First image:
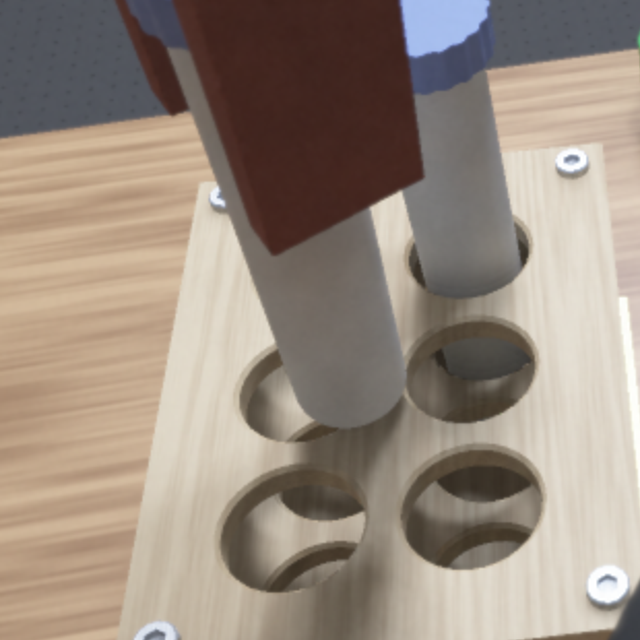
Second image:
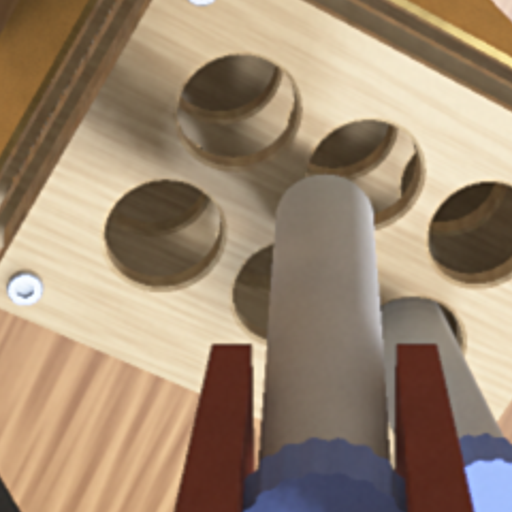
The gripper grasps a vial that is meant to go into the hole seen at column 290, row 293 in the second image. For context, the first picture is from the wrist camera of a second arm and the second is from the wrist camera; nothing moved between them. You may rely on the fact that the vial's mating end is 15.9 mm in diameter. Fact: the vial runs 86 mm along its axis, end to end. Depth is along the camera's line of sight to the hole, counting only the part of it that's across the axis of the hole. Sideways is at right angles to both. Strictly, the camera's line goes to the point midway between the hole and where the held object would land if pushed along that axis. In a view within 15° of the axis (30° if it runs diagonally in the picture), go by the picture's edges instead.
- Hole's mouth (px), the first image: (469, 367)
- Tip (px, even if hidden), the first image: (351, 382)
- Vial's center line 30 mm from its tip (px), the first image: (317, 266)
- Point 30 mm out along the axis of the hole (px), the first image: (436, 229)
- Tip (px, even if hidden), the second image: (324, 216)
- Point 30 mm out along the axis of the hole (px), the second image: (320, 389)
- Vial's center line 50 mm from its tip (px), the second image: (324, 376)
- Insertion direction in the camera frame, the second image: [-0.17, -0.33, 0.93]
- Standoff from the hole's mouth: 4.5 mm
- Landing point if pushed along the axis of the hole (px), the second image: (319, 205)
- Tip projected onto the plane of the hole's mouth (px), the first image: (358, 401)

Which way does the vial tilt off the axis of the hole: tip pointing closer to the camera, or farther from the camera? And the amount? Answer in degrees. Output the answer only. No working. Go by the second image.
Farther, 4 degrees

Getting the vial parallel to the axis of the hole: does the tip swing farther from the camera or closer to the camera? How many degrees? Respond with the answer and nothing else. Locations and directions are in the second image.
Closer, 4 degrees

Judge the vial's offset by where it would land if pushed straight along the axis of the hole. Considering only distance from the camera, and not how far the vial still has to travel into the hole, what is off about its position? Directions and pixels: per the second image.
It is too close to the camera

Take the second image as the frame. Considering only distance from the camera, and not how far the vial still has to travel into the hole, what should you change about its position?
Move it farther from the camera

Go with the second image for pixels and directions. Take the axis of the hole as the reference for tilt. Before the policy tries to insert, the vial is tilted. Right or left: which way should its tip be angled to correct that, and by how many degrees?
Left, 9 degrees
